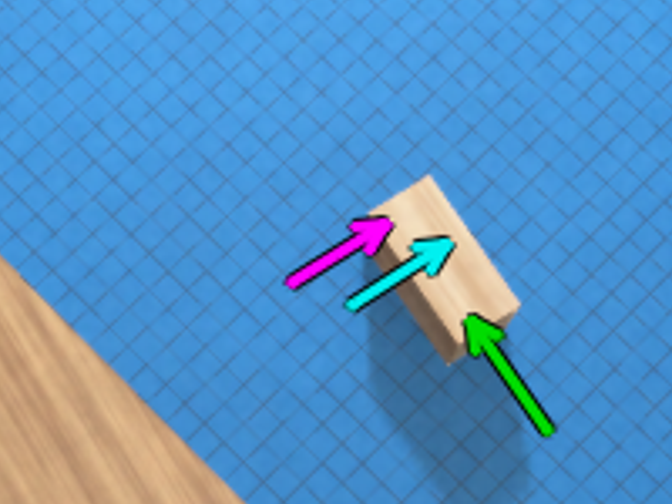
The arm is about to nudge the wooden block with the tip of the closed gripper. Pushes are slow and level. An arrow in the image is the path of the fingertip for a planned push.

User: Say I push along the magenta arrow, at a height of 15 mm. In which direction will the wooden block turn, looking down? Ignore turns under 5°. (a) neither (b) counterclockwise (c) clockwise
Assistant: c
